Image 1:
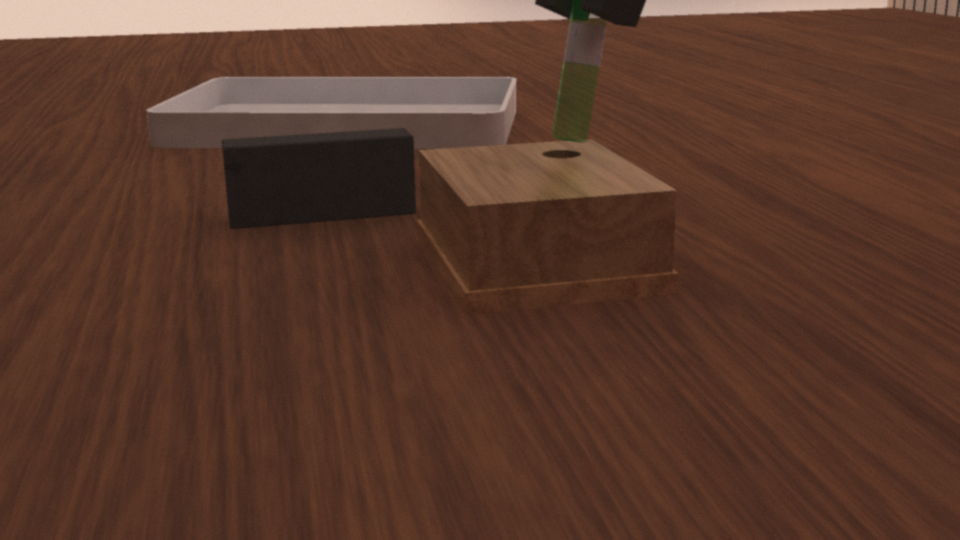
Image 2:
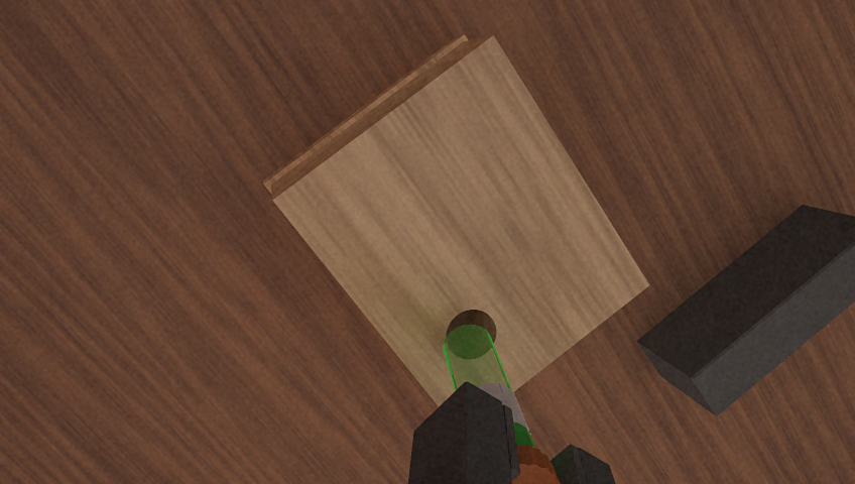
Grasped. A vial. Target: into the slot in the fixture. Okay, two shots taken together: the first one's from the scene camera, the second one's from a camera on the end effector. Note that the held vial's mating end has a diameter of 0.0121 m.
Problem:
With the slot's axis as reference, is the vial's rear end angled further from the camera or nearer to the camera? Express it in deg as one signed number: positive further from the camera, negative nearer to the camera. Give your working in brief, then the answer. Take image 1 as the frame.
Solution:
If it were straight, the vial would be seen about 78° from end-on
It's seen about 87° from end-on
Its rear end leans 87 - 78 = 9° further from the camera, so its tip points nearer to the camera
So: 9
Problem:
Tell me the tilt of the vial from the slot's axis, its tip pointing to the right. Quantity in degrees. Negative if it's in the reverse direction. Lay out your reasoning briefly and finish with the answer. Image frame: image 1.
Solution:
Tip at (569, 140)
30 mm back along its center line: (583, 50)
If it were straight, that would be at (570, 50)
The difference has a component of 13.4 px to the right
At about 3.03 px/mm, that's 13.4 / 3.03 = 4.4 mm
Its rear end leans asin(4.4 / 30) = 8° that way, so its tip points to the left
So: -8
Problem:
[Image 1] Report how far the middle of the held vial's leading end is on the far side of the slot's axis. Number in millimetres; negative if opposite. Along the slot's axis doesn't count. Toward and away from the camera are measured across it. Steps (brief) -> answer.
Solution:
Image 1: tip at (569, 140), slot at (561, 154)
Image 2: tip at (467, 344), slot at (471, 334)
Let g be the gap along the axis, d the offset away from image 1's camera, and s the offset to the right in image 1
s ≈ 2.6 mm
In image 1 it looks 4.7 mm out along the axis: 0.98 g + 0.22 d = 4.7
In image 2 it looks 1.0 mm out along the axis: 0.44 g + 0.84 d - 0.32 s = 1.0
Solving: g = 4.9 mm, d = -0.4 mm
So: -0.4
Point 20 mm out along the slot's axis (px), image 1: (562, 95)
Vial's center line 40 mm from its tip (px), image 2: (504, 452)
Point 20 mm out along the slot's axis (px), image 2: (496, 364)
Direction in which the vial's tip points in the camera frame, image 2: [-0.13, -0.39, 0.91]
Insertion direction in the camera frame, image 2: [-0.23, -0.21, 0.95]
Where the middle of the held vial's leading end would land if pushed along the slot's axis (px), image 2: (461, 337)
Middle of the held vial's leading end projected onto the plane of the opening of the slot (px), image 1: (569, 154)
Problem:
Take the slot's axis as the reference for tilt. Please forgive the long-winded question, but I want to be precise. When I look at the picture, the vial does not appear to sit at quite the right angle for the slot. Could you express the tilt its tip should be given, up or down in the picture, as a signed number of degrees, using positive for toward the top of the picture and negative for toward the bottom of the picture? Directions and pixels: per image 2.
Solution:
-11°
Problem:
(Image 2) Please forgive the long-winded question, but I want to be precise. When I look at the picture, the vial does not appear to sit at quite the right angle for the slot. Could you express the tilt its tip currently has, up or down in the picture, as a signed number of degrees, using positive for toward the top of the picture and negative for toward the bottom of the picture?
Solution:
+11°
